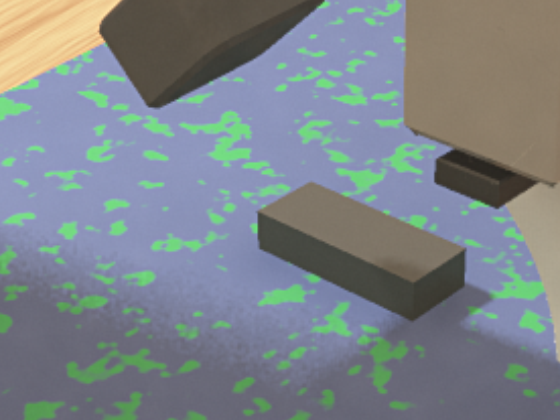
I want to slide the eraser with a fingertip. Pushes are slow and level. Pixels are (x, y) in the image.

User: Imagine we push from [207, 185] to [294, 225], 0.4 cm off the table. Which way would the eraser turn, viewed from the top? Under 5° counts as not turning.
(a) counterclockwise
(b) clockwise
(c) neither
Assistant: c
